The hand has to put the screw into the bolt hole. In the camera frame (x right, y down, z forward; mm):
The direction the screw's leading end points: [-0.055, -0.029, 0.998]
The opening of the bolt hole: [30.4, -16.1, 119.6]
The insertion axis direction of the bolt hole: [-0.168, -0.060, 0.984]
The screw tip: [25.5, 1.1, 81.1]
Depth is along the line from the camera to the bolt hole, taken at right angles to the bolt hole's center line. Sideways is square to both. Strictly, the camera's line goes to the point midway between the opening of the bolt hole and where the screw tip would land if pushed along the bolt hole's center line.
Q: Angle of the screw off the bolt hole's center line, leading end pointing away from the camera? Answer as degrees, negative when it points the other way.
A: 6
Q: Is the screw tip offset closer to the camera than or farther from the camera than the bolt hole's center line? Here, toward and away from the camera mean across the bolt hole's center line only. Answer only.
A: Closer
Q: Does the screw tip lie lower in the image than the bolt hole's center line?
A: Yes
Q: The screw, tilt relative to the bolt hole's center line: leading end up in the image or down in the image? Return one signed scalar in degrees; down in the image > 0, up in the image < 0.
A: 2
